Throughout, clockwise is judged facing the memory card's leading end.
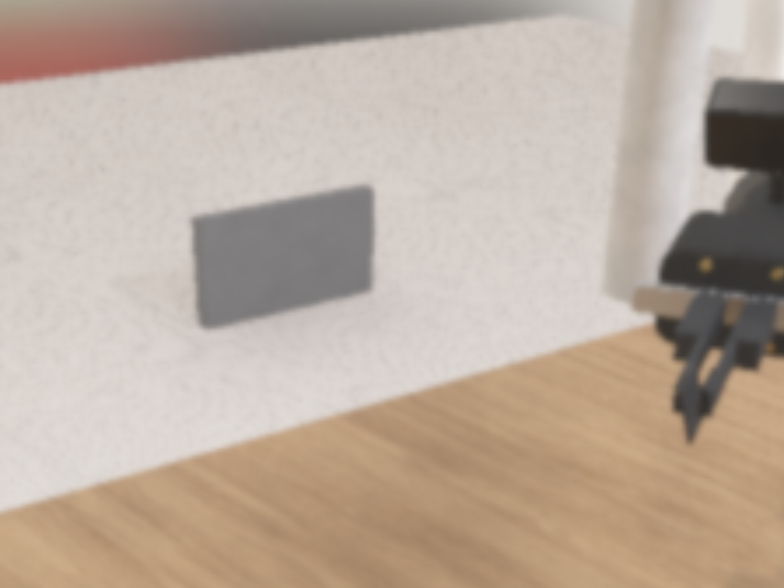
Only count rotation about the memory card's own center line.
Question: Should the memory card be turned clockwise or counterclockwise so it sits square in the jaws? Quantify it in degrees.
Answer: Clockwise, 16.8 deg
